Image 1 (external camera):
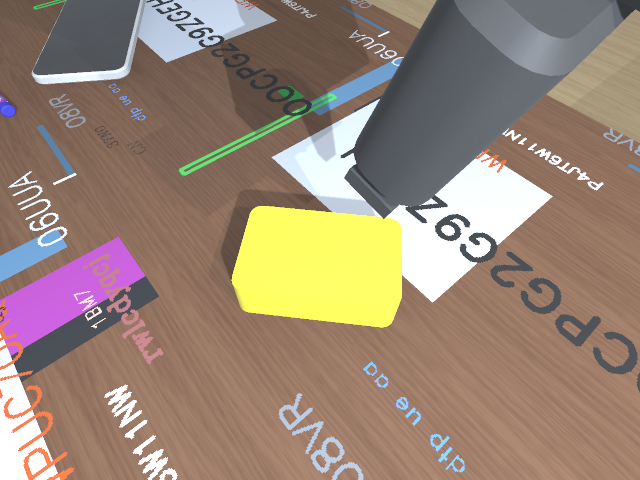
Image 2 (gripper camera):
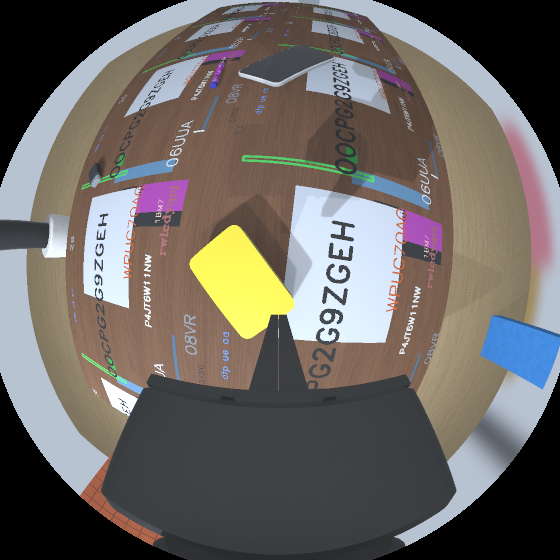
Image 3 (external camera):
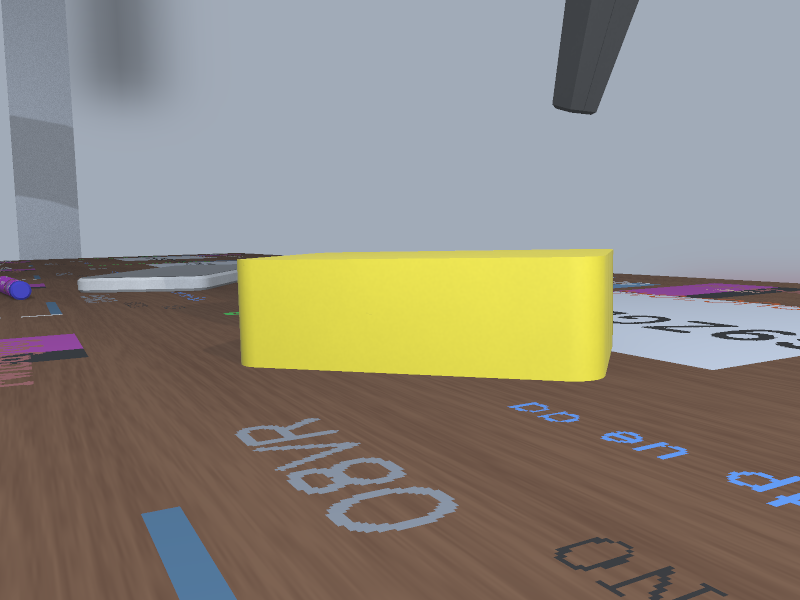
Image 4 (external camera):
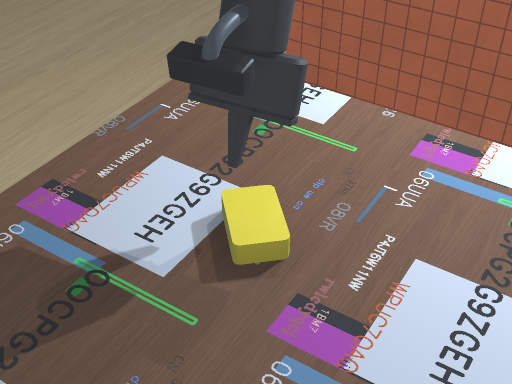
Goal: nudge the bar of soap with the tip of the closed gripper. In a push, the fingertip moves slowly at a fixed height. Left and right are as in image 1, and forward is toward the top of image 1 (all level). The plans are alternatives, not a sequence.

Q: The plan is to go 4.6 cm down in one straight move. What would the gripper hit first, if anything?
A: The bar of soap

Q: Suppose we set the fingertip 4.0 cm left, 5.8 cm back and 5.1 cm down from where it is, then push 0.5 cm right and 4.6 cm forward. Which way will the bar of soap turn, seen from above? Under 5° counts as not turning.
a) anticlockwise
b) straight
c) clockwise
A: b

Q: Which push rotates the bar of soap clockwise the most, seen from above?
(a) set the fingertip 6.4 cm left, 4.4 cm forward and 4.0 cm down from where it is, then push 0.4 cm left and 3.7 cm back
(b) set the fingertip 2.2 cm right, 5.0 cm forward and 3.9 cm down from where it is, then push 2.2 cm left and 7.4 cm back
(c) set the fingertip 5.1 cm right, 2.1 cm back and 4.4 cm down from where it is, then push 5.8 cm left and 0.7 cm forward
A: (b)

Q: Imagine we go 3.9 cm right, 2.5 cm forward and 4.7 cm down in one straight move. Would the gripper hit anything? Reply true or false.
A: false

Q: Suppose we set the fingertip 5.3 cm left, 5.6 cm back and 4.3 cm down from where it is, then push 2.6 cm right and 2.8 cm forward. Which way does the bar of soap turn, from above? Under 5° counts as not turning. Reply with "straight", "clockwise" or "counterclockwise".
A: counterclockwise

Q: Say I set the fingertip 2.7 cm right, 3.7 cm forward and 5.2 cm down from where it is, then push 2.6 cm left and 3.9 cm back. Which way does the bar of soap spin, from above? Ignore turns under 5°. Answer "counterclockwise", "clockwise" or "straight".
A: clockwise

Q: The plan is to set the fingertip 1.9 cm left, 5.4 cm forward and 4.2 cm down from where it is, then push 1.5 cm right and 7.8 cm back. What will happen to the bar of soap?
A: It slides, and turns clockwise by about 40° (seen from above).

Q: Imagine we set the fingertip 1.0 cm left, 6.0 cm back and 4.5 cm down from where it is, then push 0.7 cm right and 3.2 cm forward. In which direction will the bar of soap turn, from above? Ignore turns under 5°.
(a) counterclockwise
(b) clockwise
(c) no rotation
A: a

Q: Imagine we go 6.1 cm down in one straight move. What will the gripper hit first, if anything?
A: The bar of soap

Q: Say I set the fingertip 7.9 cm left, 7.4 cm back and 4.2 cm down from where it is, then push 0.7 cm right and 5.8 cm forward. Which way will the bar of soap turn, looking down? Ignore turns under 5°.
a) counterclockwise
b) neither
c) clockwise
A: c
